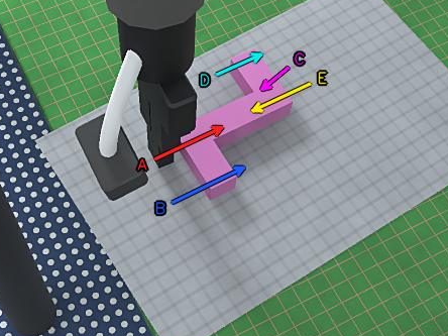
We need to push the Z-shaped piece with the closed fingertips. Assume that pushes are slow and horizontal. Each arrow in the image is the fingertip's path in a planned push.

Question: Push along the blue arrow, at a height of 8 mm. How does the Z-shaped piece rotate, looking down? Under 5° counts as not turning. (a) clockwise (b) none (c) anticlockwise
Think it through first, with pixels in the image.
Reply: The push goes from (172, 202) to (243, 167).
In the image, it goes mostly right.
The center of mass is at (232, 121).
The push's line passes below the center of mass.
Pushing right, below the center of mass, turns it counterclockwise.
Answer: c
